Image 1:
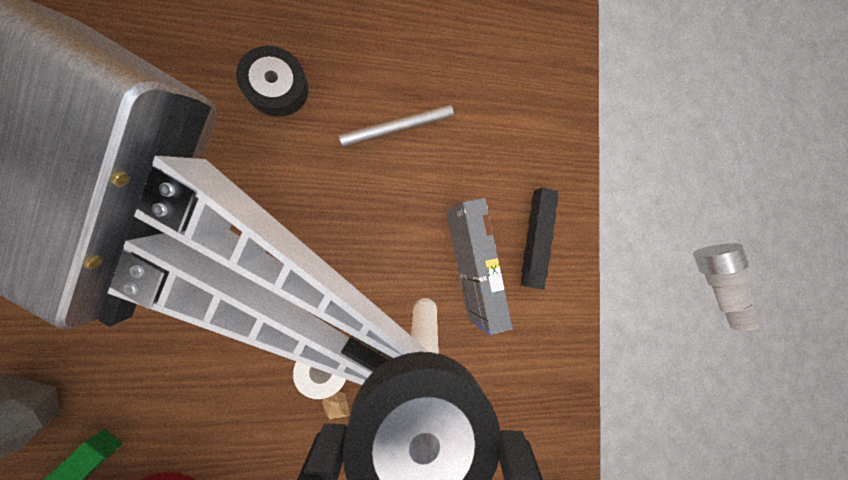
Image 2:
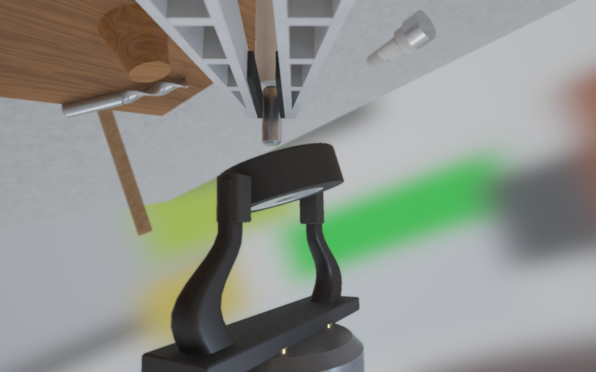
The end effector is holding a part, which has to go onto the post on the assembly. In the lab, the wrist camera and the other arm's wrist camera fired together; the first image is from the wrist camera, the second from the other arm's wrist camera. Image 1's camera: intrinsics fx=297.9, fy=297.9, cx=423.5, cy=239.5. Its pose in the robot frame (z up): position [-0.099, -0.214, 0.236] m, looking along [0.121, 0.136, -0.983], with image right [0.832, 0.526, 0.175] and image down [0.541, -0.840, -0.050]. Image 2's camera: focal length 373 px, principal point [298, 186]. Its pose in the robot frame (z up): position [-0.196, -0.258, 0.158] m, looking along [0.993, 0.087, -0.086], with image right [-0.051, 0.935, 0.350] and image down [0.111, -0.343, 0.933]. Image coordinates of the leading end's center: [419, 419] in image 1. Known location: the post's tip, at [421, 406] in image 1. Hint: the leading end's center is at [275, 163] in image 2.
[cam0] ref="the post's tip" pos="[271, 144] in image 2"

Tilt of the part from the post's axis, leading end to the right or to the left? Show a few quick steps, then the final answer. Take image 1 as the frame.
Leading end at [419, 419]
10 mm back along its center line: [422, 439]
If it were straight, that would be at [418, 446]
The difference has a component of 4.5 px to the right
At about 3.33 px/mm, that's 4.5 / 3.33 = 1.4 mm
Its rear end leans asin(1.4 / 10) = 8° that way, so its leading end points to the left
Answer: Left
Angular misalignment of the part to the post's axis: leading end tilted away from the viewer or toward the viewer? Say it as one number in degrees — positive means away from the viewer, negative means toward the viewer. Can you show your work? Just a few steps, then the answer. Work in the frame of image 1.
Leading end at [419, 419]
10 mm back along its center line: [422, 439]
If it were straight, that would be at [418, 446]
The difference has a component of 6.7 px toward the viewer
At about 2.66 px/mm, that's 6.7 / 2.66 = 2.5 mm
Its rear end leans asin(2.5 / 10) = 14° that way, so its leading end points away from the viewer
Answer: 14
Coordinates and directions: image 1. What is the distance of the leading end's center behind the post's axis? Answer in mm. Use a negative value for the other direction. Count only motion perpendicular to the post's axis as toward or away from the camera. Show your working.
Image 1: leading end at [419, 419], post at [421, 406]
Image 2: leading end at [275, 163], post at [271, 144]
Let g be the gap along the axis, d the offset away from image 1's camera, and s the offset to the right in image 1
s ≈ -0.7 mm
In image 1 it looks 3.8 mm out along the axis: 0.69 g + 0.72 d = 3.8
In image 2 it looks 7.1 mm out along the axis: 0.98 g + 0.12 d + 0.18 s = 7.1
Solving: g = 7.6 mm, d = -2.0 mm
Answer: -2.0
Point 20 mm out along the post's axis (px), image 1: [419, 459]
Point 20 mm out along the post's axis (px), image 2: [271, 196]
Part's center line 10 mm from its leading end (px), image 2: [282, 188]
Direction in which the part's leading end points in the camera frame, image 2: [-0.29, -0.95, 0.11]
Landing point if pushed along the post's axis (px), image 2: [275, 143]
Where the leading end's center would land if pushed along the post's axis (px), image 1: [420, 401]
